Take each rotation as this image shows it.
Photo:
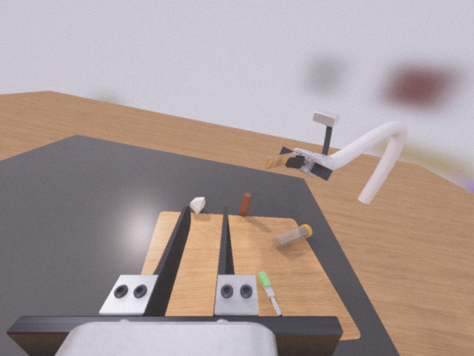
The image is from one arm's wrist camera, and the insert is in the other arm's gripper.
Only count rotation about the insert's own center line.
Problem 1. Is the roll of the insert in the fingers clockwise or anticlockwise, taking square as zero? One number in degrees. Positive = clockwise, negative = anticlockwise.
5
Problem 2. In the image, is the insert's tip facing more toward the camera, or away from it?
toward
